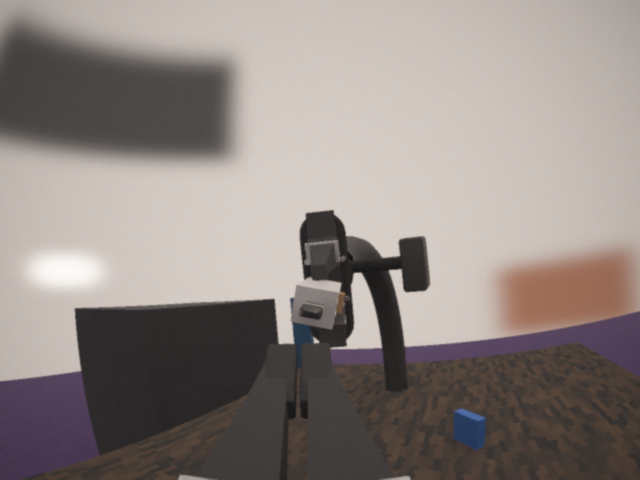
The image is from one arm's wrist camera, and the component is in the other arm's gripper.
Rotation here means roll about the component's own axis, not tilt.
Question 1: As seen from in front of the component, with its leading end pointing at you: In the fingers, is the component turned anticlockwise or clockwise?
clockwise
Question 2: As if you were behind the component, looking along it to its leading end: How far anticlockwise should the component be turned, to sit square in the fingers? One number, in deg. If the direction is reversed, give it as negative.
-15
